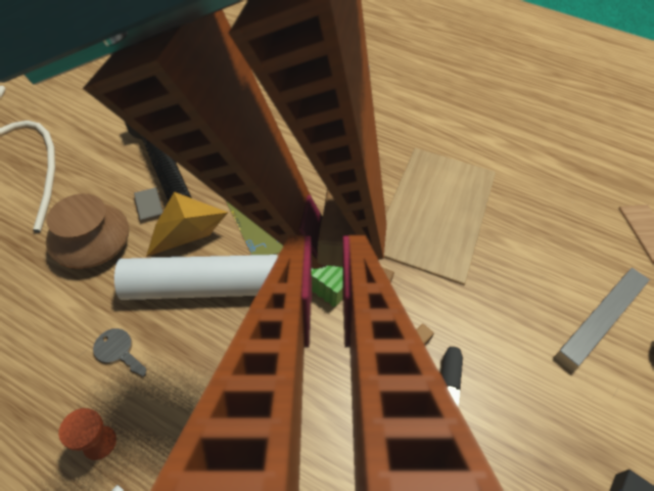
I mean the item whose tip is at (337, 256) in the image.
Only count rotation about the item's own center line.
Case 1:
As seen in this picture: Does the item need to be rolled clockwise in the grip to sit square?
no
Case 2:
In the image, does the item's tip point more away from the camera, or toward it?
toward
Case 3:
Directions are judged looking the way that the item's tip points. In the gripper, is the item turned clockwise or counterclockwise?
counterclockwise
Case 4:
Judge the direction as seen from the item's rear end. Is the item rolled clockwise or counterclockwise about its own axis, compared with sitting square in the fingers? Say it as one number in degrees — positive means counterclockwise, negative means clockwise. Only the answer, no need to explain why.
26
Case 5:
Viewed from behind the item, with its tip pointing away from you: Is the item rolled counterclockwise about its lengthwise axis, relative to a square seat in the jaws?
yes
